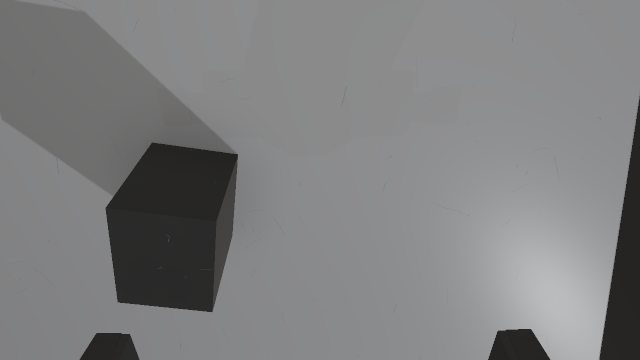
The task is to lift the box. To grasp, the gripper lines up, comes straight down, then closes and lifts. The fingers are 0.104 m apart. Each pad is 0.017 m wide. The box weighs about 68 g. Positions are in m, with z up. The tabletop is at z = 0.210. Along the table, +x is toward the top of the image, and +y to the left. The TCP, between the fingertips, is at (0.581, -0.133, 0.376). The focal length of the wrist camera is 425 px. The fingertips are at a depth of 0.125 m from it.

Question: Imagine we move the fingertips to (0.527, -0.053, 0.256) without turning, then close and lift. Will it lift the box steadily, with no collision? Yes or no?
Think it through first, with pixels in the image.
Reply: Open fingertips: (95, 234) and (269, 233)
Their height above the table: 0.046 m
Way in: clear.
The fingers overlap it by 0.025 m from their tips.
Width at the pads: 0.058 m
Once gripped, the pads press on it about 10° from head-on.
Weight: about 68 g
Center of mass: (181, 224), 0.001 m horizontally from the middle of where it's gripped
The pads can hold that.
Answer: Yes

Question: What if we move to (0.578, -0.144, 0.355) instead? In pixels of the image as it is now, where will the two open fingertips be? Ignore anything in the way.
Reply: (193, 302) and (499, 299)
